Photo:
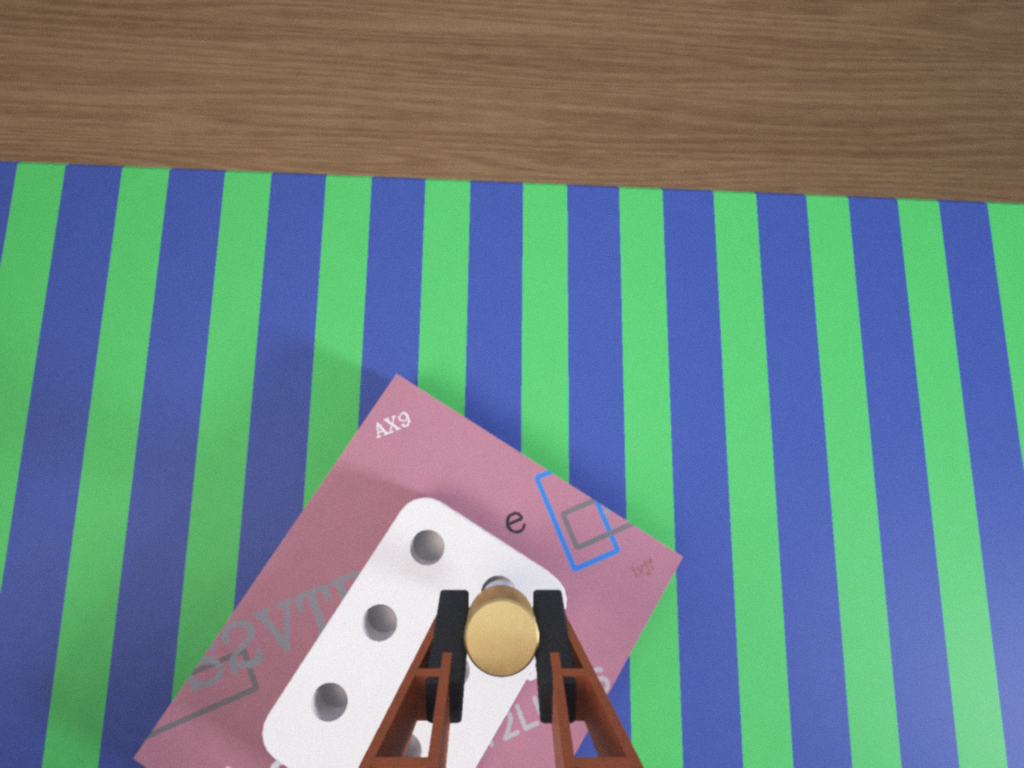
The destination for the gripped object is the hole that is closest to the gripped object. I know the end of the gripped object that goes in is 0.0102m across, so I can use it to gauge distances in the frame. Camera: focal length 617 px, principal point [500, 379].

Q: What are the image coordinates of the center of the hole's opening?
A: [498, 593]

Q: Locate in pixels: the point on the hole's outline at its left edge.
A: [480, 593]

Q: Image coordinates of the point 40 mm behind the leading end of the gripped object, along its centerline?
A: [501, 634]

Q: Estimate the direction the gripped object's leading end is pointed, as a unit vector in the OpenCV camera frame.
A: [-0.01, 0.16, 0.99]

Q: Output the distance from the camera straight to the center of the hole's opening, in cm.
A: 19.3 cm

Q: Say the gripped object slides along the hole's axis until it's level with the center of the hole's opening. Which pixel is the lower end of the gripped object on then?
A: [498, 593]

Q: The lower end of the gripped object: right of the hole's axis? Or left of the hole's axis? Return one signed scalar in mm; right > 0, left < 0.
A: 0.0

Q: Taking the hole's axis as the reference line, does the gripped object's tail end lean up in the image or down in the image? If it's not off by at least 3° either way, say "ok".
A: ok
